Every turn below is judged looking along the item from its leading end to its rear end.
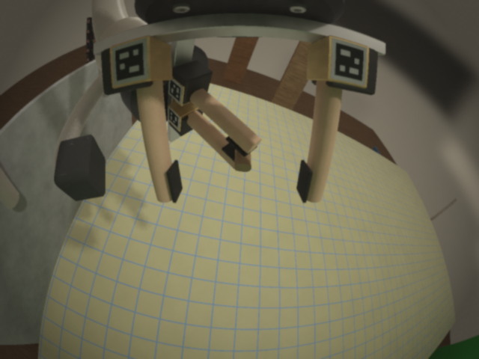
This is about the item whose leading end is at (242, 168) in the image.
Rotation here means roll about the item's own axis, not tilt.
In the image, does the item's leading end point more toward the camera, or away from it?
Toward
